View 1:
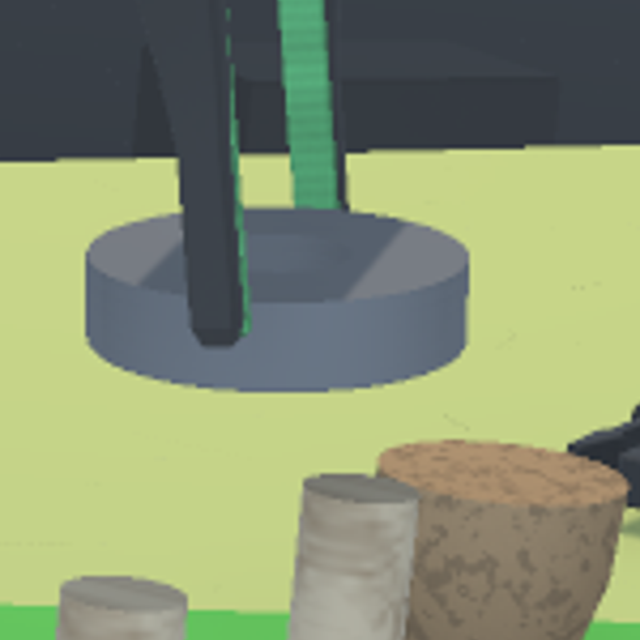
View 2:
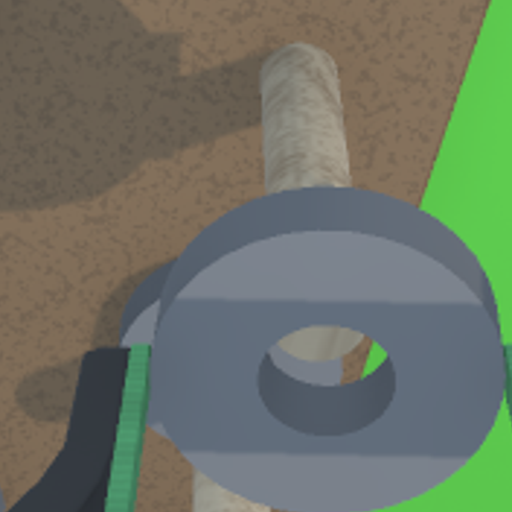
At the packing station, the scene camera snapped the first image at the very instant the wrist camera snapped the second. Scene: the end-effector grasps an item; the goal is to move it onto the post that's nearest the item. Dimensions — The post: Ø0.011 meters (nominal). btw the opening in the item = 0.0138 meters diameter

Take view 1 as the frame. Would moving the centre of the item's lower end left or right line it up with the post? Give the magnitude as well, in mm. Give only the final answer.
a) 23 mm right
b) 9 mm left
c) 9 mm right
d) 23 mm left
c

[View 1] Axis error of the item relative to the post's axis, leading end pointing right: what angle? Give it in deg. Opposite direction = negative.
+4.6

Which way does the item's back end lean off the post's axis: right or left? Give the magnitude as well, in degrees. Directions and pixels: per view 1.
Left, 4.6°

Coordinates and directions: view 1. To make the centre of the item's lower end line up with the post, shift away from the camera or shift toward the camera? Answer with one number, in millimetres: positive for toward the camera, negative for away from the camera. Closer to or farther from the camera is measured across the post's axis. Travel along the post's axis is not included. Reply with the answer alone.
+2

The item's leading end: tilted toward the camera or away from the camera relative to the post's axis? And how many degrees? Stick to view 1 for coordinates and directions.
Away, 3.0°

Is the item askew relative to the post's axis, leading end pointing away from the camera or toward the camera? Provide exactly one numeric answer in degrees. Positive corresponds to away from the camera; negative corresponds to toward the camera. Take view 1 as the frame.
+3.0

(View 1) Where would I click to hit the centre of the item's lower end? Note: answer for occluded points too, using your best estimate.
(276, 341)

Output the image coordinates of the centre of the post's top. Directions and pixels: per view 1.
(361, 488)

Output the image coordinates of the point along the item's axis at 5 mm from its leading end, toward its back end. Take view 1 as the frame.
(277, 288)

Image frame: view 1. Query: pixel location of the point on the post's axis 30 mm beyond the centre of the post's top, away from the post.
(394, 171)

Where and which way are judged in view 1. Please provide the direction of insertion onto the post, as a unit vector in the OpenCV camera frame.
[-0.08, 0.95, 0.31]

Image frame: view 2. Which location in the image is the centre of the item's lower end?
(327, 332)

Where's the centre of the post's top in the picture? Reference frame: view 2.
(319, 324)

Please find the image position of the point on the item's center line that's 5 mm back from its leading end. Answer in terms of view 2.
(326, 361)

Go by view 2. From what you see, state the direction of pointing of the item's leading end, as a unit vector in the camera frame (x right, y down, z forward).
[0.04, -0.58, 0.81]

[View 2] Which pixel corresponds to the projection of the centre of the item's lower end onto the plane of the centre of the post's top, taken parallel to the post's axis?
(320, 258)

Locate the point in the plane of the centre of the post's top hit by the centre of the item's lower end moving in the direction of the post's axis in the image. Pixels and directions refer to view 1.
(263, 474)

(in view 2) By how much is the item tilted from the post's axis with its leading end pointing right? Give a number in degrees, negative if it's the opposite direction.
+3.5

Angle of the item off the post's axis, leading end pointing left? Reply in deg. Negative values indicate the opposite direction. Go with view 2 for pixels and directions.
-3.5
